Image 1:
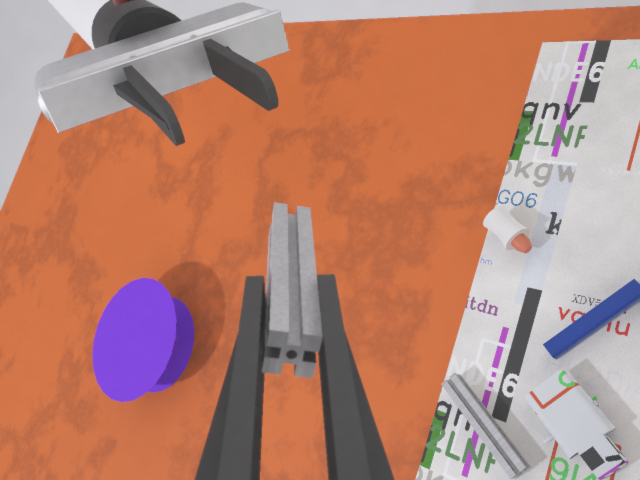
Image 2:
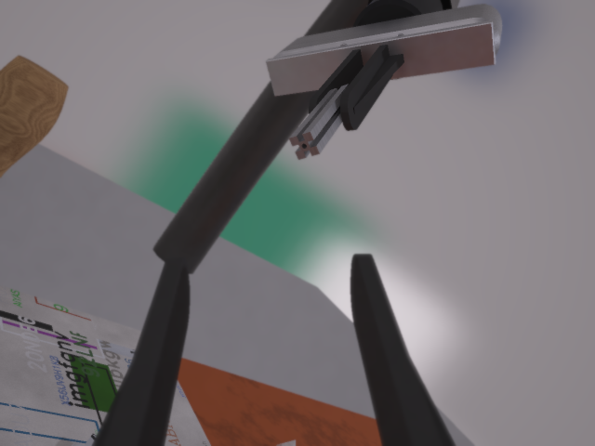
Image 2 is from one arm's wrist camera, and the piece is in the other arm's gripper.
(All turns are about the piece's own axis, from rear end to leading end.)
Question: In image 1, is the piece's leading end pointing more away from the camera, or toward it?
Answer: away
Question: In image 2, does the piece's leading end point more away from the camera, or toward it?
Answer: toward
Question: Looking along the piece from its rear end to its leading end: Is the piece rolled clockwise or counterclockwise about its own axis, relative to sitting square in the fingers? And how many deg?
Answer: clockwise, 10 deg
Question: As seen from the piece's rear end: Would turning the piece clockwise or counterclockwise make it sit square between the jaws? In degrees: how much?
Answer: counterclockwise, 10 deg
